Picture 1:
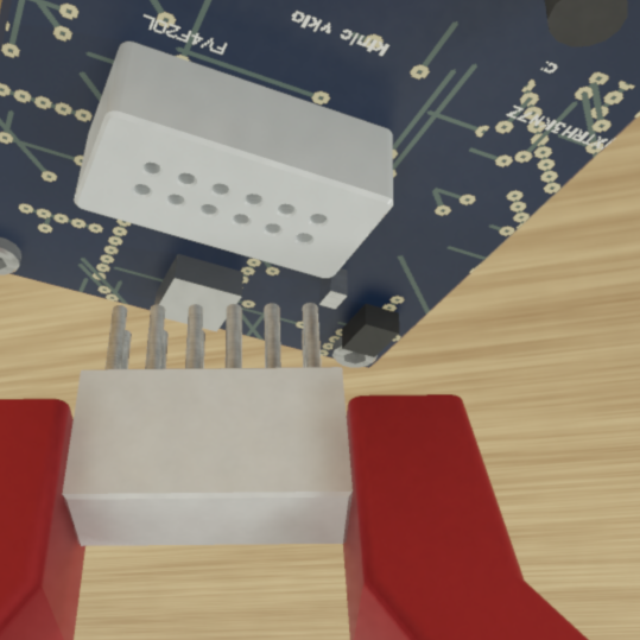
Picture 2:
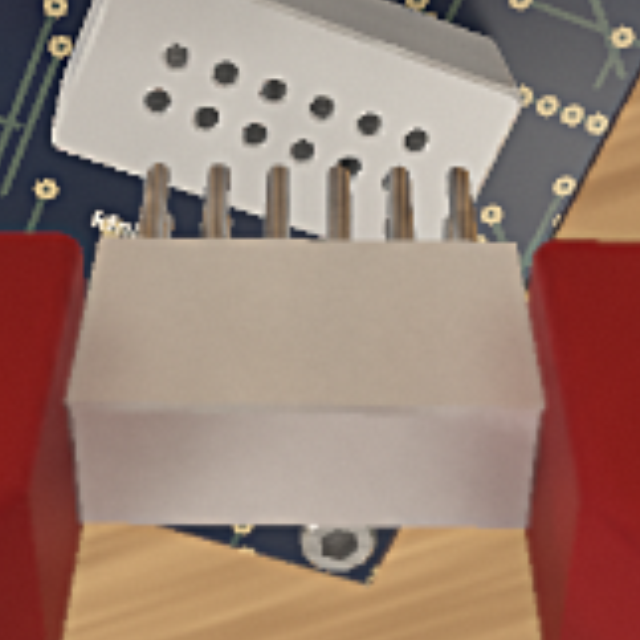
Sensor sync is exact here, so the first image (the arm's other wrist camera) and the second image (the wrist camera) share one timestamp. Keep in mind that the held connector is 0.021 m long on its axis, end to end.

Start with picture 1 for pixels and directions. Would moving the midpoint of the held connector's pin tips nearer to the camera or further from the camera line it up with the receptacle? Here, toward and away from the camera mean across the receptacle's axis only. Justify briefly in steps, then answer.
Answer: Picture 1: leading end at [215, 321], receptacle at [230, 205]
Picture 2: leading end at [308, 198], receptacle at [289, 122]
Let g be the gap along the axis, d the offset away from picture 1's camera, and s the offset to the right in picture 1
s ≈ -0.3 mm
In picture 1 it looks 10.8 mm out along the axis: 0.78 g + 0.63 d = 10.8
In picture 2 it looks 4.6 mm out along the axis: 0.44 g - 0.88 d - 0.2 s = 4.6
Solving: g = 12.8 mm, d = 1.3 mm
So: Nearer
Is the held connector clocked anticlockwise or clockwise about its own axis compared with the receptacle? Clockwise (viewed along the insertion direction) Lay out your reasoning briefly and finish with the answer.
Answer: Across its leading end, its midline runs from [122, 322] to [309, 320]
Matched to the receptacle, that would run from [125, 298] to [301, 343]
So it's rolled about 22° anticlockwise
So: Anticlockwise
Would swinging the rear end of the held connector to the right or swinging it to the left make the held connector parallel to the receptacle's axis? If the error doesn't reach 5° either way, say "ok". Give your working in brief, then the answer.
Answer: Leading end at [215, 321]
20 mm back along its center line: [210, 511]
If it were straight, that would be at [193, 527]
The difference has a component of 14.3 px to the right
At about 12.39 px/mm, that's 14.3 / 12.39 = 1.2 mm
Its rear end leans asin(1.2 / 20) = 3° that way, so its leading end points to the left
So: ok
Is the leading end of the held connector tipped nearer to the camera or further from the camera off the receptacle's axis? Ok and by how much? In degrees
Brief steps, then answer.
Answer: Leading end at [215, 321]
20 mm back along its center line: [210, 511]
If it were straight, that would be at [193, 527]
The difference has a component of 13.7 px nearer to the camera
At about 4.33 px/mm, that's 13.7 / 4.33 = 3.2 mm
Its rear end leans asin(3.2 / 20) = 9° that way, so its leading end points further from the camera
So: Further, 9°
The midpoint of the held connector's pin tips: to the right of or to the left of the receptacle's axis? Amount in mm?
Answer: Left, 0.3 mm
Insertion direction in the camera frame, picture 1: [0.07, -0.84, 0.54]
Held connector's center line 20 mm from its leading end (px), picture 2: [304, 455]
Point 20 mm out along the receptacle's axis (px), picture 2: [309, 280]
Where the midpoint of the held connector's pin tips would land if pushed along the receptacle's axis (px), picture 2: [295, 105]
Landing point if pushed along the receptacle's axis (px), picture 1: [227, 213]
